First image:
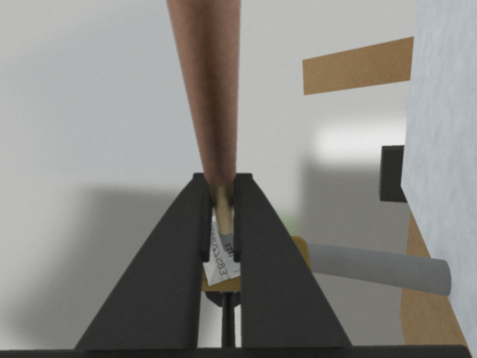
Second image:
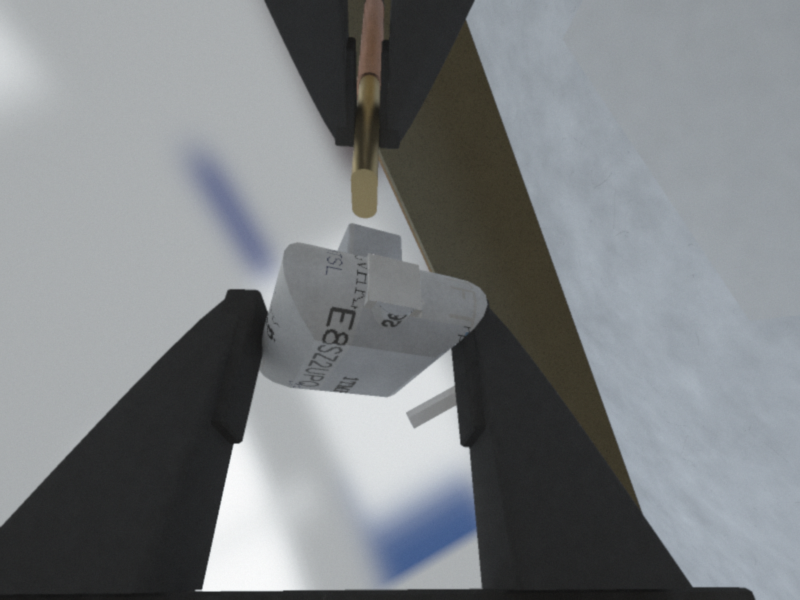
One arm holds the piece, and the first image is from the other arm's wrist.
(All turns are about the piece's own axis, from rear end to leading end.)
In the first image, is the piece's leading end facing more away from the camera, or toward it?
Toward

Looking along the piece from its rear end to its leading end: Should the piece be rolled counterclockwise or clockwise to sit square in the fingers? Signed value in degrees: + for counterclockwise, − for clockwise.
19
